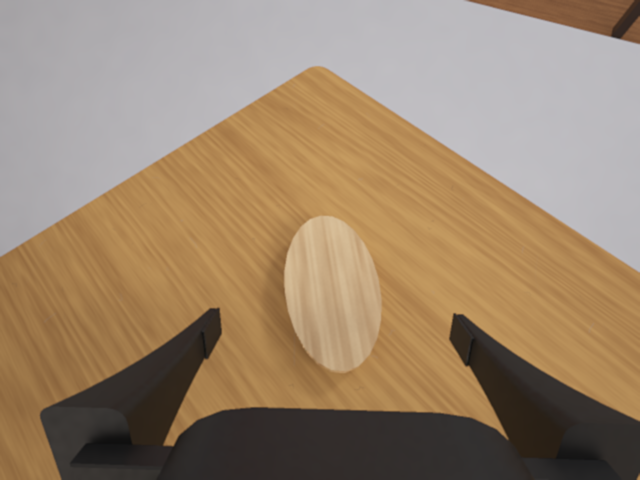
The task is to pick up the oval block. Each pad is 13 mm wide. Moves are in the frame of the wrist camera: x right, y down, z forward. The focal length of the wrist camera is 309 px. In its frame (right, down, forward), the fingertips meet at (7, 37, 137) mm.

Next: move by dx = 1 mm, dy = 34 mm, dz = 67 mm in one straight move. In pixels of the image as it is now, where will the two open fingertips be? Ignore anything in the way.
(254, 345) and (408, 349)

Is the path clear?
No.

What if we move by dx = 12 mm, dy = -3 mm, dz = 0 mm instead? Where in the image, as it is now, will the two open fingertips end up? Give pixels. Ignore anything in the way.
(248, 314) and (478, 319)

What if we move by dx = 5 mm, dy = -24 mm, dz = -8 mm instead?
(226, 267) and (470, 272)

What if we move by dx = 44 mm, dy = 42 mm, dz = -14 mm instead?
(320, 433) and (577, 441)

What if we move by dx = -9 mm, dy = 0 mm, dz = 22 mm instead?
(218, 309) and (415, 314)

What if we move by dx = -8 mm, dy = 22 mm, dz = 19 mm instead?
(217, 355) and (419, 360)

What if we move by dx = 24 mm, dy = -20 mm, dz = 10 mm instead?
(277, 272) and (491, 277)
